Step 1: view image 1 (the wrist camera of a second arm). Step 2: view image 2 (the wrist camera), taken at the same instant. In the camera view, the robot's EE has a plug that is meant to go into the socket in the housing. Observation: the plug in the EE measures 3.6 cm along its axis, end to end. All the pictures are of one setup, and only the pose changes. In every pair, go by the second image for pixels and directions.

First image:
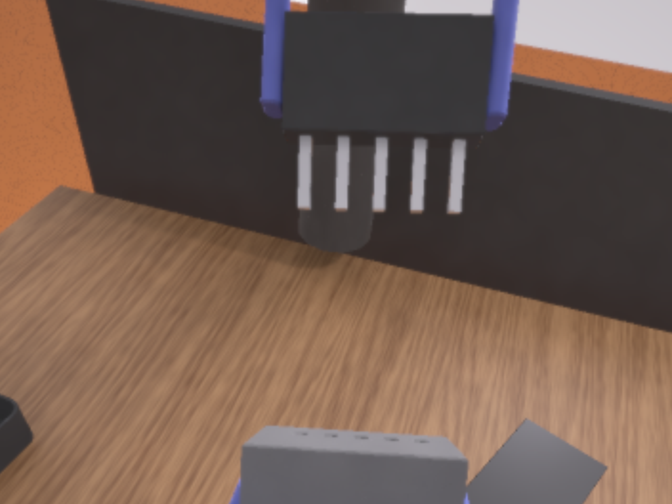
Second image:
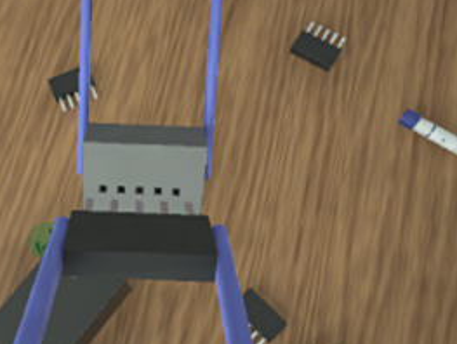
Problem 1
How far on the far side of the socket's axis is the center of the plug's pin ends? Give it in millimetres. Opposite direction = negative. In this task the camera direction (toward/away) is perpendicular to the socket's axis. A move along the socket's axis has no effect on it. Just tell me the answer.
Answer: -21.2
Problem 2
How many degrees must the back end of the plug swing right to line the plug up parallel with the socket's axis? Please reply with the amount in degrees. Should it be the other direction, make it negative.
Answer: -1
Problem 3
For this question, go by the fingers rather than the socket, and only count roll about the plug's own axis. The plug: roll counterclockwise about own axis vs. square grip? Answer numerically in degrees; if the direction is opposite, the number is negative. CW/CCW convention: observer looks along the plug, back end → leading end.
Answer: 0
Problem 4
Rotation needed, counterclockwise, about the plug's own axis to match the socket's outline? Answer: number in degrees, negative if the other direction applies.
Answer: 0

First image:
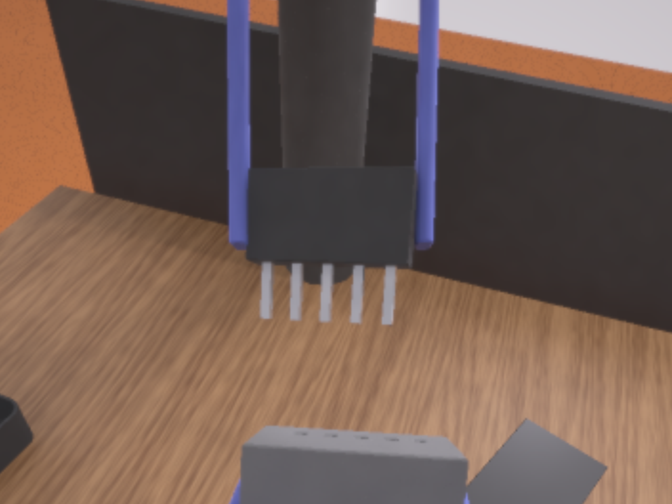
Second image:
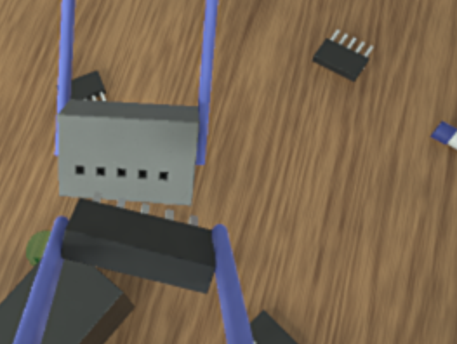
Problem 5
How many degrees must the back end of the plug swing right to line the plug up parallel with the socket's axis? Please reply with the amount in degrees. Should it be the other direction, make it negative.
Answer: 0
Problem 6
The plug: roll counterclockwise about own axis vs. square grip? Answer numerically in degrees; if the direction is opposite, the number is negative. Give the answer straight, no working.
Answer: -10
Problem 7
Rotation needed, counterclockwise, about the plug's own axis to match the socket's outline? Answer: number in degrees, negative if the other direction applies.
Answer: 10

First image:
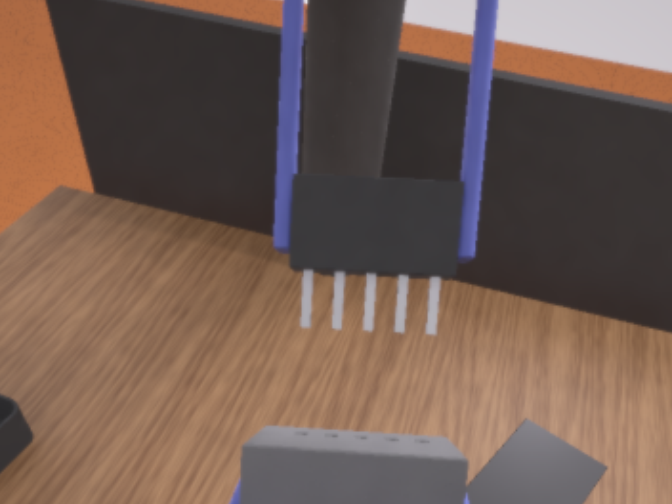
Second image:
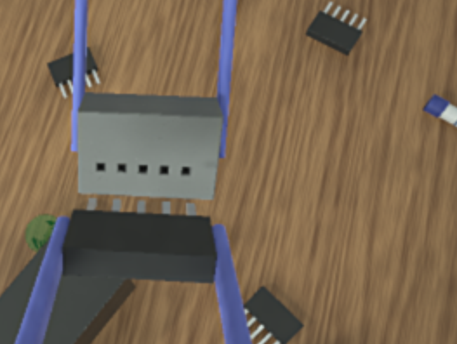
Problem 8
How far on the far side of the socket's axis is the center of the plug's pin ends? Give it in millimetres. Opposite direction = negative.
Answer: 0.0
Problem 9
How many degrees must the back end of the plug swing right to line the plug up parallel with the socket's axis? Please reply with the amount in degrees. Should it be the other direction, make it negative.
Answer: 0
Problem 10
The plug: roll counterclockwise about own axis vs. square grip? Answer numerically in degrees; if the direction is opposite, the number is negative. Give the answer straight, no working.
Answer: 0
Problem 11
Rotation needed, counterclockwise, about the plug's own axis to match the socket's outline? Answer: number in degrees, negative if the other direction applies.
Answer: 0

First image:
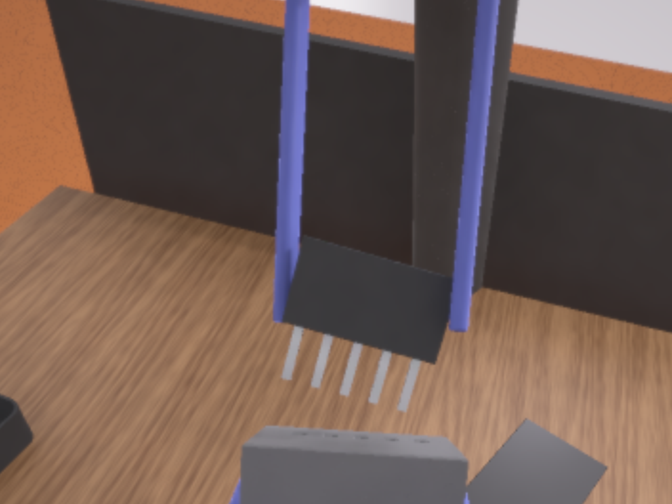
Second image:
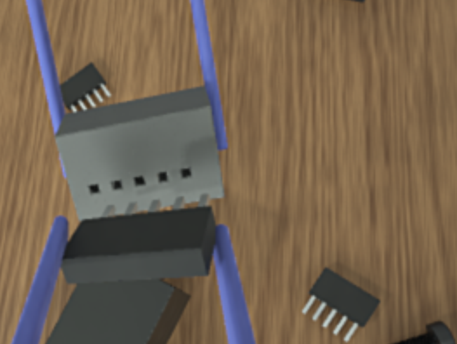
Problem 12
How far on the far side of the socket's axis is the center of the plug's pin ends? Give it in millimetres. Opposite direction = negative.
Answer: 2.5
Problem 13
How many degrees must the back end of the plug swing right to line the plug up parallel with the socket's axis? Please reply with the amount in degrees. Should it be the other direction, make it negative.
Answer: 12
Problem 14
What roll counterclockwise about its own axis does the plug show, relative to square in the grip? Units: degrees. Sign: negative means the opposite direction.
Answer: 17
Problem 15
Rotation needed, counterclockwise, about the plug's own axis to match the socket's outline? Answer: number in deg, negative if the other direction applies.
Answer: -3

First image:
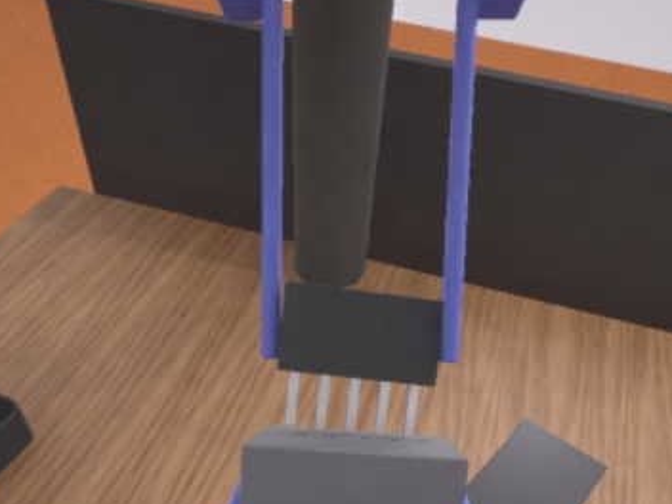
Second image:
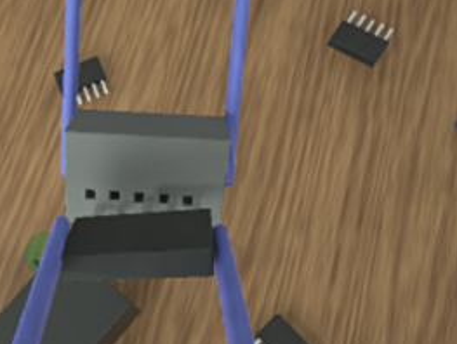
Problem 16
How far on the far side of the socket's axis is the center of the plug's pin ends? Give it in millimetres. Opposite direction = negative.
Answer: 1.0
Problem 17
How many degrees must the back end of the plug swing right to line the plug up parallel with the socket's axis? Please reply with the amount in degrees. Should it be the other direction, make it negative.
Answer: 3
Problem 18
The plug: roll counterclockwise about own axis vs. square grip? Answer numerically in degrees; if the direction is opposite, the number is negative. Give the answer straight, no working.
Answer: 11
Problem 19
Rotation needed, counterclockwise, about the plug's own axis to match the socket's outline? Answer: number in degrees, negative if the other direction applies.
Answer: -11
